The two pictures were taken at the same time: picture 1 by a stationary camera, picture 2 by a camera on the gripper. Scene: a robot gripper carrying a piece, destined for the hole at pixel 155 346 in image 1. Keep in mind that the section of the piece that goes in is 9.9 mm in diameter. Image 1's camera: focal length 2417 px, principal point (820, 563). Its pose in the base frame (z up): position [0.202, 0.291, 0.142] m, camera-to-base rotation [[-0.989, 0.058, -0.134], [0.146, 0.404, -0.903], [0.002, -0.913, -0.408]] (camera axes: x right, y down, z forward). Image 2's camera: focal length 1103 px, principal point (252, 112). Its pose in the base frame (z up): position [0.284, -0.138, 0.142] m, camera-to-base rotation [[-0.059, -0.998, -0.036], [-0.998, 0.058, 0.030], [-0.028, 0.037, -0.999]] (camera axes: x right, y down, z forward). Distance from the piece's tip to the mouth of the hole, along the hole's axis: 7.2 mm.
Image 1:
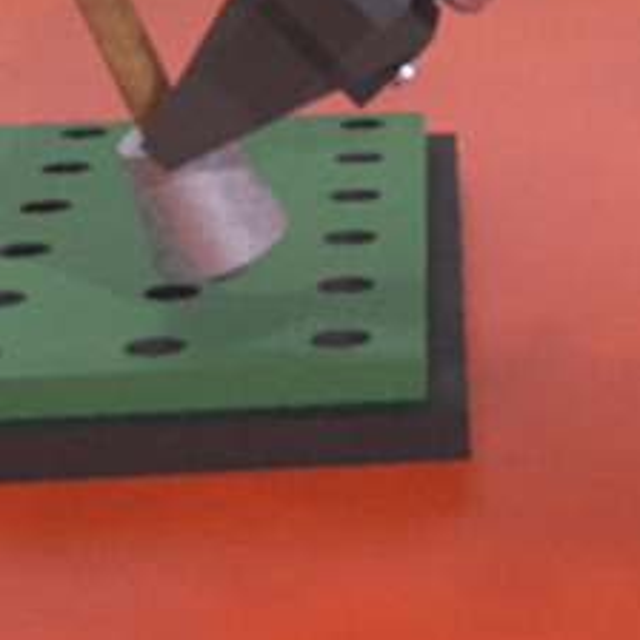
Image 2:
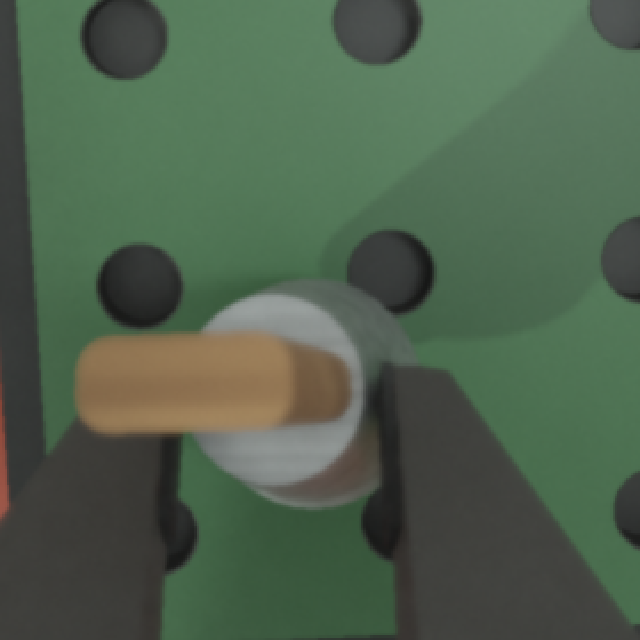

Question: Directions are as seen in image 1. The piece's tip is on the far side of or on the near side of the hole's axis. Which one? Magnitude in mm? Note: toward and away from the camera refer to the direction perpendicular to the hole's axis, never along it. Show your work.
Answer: Image 1: leading end at (232, 267), hole at (155, 346)
Image 2: leading end at (317, 390), hole at (140, 287)
Let g be the gap along the axis, d the offset away from image 1's camera, and s the offset to the right in image 1
s ≈ 14.6 mm
In image 1 it looks 13.0 mm out along the axis: 0.95 g + 0.31 d - 0.01 s = 13.0
In image 2 it looks -1.4 mm out along the axis: 0.23 g - 0.67 d + 0.7 s = -1.4
Solving: g = 7.4 mm, d = 19.9 mm
Final answer: far side, 19.9 mm

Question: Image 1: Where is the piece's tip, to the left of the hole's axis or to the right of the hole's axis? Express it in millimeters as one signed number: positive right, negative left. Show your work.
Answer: Leading end at (232, 267), hole at (155, 346)
Gap along the axis ≈ 7.2 mm
Pushed straight in, it lands at (235, 305)
Its miss has a component of 84.6 px right
Scale that way ≈ 5.81 px/mm
Offset = 84.6 / 5.81 = 14.6 mm
Final answer: +14.6

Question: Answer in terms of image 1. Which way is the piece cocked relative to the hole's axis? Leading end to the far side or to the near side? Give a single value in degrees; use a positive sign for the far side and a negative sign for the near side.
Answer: +8

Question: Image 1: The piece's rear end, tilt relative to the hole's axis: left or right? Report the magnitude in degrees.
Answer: left, 18°

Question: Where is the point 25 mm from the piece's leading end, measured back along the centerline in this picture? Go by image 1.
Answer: (174, 147)

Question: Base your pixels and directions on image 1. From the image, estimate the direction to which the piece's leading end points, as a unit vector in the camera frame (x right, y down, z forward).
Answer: [0.26, 0.78, 0.57]

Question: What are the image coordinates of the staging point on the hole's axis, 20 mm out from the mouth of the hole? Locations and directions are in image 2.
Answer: (115, 323)

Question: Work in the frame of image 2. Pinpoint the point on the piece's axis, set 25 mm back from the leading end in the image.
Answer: (277, 388)

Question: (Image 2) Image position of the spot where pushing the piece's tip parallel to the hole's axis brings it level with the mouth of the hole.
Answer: (315, 374)
